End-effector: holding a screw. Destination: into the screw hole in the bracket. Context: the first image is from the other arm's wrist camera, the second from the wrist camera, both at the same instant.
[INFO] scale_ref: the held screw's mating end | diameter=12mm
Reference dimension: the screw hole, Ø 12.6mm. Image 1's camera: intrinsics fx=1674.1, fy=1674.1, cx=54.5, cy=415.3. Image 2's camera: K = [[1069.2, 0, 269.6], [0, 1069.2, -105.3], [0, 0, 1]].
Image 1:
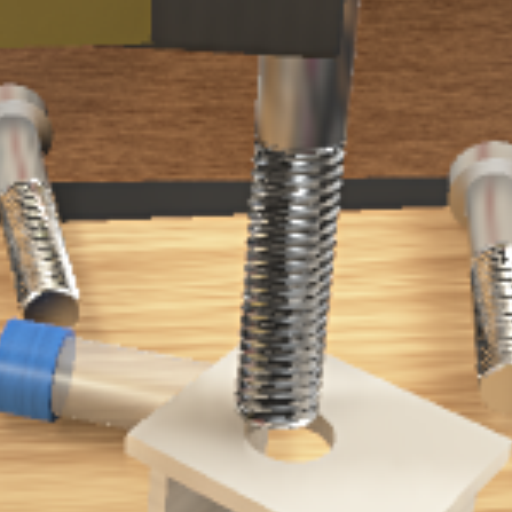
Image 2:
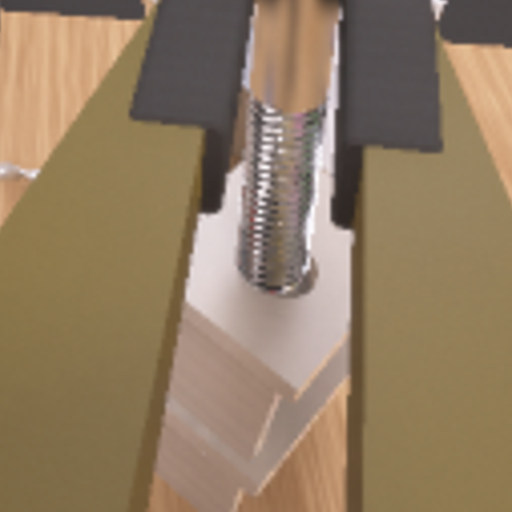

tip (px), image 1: (276, 410)
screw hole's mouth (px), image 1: (289, 432)
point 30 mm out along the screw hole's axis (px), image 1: (314, 251)
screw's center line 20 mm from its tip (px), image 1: (287, 279)
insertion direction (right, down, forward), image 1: [-0.02, 0.78, 0.63]
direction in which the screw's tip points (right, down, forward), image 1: [-0.01, 0.87, 0.49]
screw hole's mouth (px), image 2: (281, 266)
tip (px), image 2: (271, 266)
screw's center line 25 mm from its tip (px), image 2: (282, 158)
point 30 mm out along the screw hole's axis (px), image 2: (327, 137)
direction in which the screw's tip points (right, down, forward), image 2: [-0.07, 0.85, 0.53]
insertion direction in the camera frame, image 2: [-0.23, 0.84, 0.50]
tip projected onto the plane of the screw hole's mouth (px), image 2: (268, 274)
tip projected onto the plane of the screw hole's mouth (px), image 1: (274, 421)
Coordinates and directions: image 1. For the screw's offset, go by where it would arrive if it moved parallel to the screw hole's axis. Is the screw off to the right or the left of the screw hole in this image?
The left
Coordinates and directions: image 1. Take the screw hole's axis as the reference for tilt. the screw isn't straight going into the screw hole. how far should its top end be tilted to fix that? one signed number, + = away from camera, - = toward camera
-9°
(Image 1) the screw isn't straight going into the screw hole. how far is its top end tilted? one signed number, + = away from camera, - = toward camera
+9°
